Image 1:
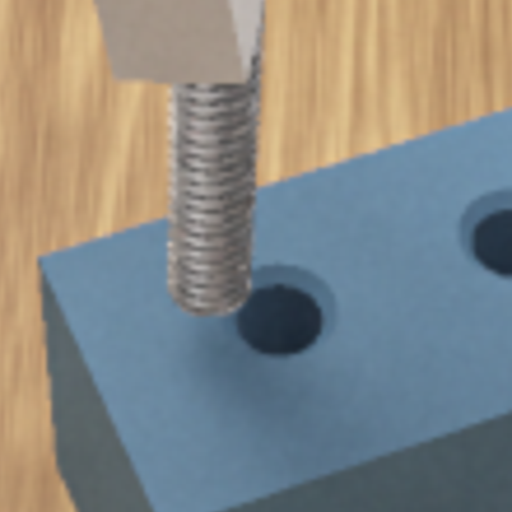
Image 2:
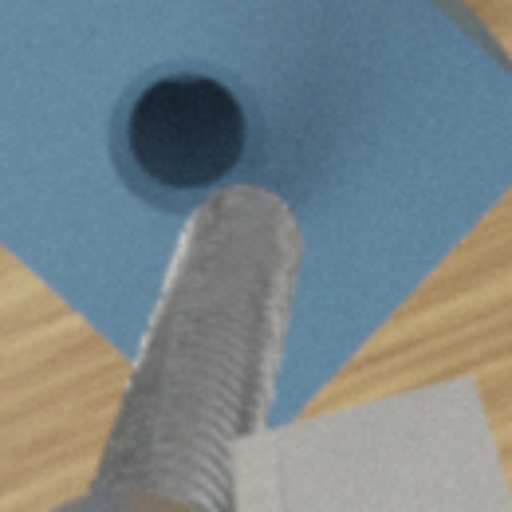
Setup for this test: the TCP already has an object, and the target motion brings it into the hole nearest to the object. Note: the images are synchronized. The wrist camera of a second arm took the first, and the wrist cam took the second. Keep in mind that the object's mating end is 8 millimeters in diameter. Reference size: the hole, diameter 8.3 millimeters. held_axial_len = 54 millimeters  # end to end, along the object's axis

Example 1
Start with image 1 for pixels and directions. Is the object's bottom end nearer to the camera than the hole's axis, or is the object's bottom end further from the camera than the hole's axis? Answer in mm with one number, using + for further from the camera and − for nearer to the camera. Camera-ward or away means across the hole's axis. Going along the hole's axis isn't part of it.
-1.2
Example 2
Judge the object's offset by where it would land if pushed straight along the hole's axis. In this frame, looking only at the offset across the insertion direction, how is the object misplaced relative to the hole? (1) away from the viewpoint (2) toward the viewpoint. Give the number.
2
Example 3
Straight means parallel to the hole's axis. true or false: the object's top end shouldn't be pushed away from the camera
true
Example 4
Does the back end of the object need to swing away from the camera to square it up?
No
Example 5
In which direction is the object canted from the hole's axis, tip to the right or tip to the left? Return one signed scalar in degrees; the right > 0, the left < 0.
-1
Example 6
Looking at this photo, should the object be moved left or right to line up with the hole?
It should be moved right.
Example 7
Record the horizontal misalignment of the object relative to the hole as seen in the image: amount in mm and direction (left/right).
6.6 mm left
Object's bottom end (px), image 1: (209, 289)
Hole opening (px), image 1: (279, 311)
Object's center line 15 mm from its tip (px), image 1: (213, 169)
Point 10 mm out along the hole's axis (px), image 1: (281, 247)
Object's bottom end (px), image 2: (245, 238)
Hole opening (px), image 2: (187, 136)
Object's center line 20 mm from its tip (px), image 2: (208, 364)
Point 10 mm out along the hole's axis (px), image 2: (189, 178)
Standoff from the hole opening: 5.0 mm
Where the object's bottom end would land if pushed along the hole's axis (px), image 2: (242, 215)
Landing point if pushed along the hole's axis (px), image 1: (209, 320)
